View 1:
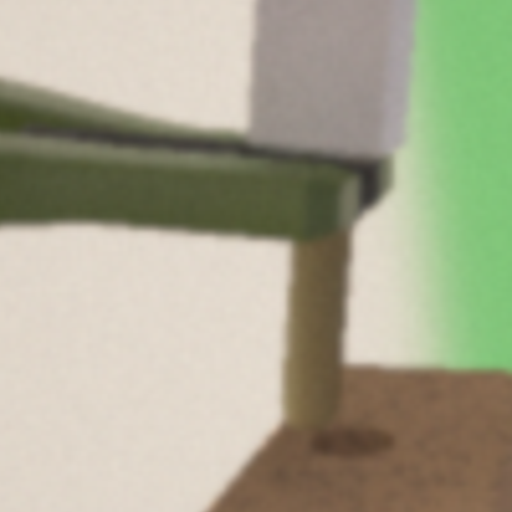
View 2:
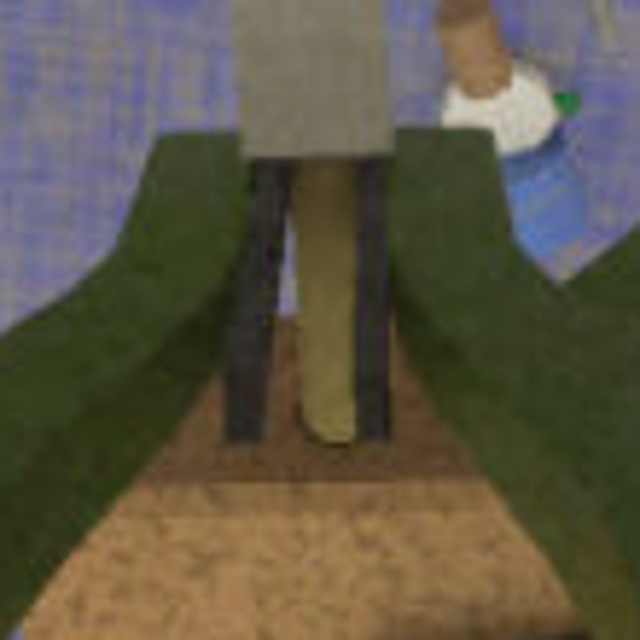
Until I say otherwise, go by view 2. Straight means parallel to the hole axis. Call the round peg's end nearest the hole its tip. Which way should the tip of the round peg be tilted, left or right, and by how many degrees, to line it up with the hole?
Left, 2 degrees

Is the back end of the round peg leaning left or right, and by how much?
Left, 2°

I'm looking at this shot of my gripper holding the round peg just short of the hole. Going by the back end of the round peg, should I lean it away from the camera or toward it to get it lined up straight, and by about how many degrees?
Toward the camera, 5°

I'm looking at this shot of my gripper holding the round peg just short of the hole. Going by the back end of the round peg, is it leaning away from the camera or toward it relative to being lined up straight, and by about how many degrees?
Away from the camera, 5°

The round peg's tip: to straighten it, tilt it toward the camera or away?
Away, by 5°.

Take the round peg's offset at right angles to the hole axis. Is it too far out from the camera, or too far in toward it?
Too far in toward the camera, 3.5 mm.

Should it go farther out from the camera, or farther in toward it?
Farther out from the camera, 3.5 mm.
